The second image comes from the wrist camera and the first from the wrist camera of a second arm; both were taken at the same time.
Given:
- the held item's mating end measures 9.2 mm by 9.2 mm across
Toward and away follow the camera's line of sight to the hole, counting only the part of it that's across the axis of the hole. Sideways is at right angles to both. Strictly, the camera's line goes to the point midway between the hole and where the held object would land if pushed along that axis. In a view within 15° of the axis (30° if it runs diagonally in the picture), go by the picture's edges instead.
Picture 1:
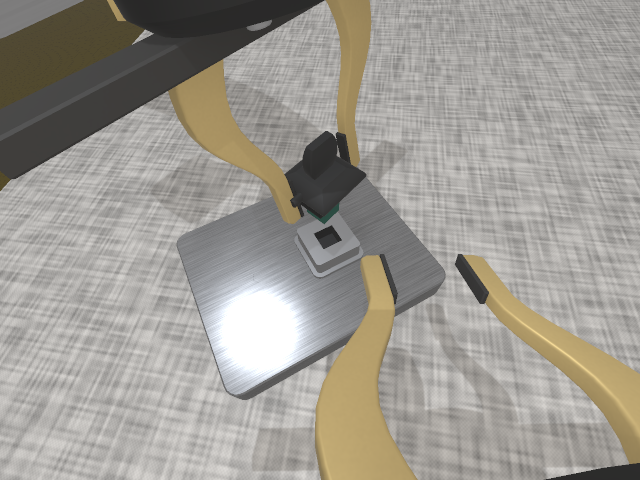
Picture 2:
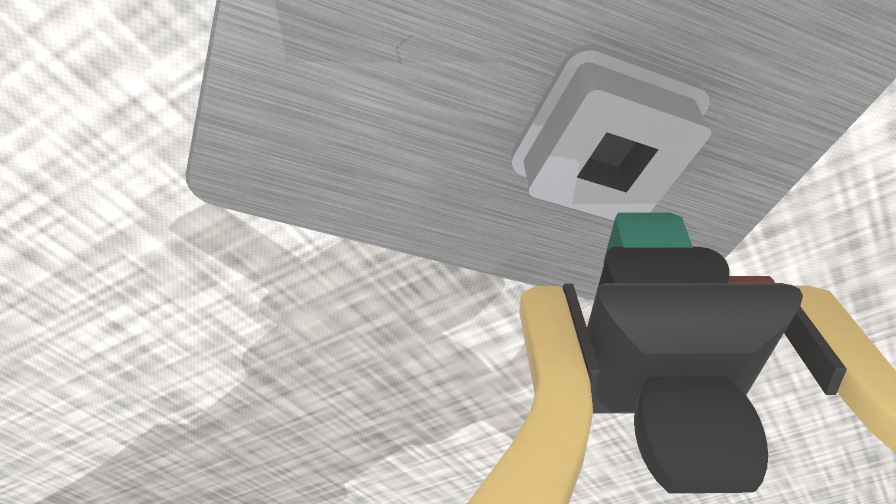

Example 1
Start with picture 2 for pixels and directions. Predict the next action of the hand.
Roll the held item 20° clockwise, as seen from its rear end. Move the held item 1 mm away from the camera. Then guide it straight in.

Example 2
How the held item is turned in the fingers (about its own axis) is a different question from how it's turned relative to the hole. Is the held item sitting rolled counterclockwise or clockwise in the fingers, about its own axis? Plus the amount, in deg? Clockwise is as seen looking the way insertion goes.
0°

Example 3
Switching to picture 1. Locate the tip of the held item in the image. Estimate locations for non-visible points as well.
(323, 213)

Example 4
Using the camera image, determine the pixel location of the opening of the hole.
(327, 236)

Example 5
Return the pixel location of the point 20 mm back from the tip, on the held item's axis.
(321, 181)

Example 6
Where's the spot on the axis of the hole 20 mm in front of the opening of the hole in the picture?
(326, 210)

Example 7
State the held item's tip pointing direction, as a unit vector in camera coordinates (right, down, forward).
[0.04, 0.52, 0.86]

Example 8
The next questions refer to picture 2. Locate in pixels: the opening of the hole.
(617, 163)

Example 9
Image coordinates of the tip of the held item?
(638, 231)

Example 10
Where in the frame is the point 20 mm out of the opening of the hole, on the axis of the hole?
(645, 251)

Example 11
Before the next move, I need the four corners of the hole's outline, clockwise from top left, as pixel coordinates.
(606, 132), (658, 149), (626, 192), (576, 177)

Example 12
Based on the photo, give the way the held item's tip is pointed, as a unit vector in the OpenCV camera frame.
[-0.03, -0.72, 0.69]

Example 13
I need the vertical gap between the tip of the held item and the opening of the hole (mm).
17

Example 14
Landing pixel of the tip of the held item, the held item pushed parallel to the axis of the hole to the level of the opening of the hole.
(614, 157)

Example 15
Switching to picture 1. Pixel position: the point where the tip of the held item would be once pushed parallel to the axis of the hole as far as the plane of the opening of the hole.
(324, 236)

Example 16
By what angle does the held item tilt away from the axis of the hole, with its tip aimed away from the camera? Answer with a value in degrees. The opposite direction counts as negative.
1
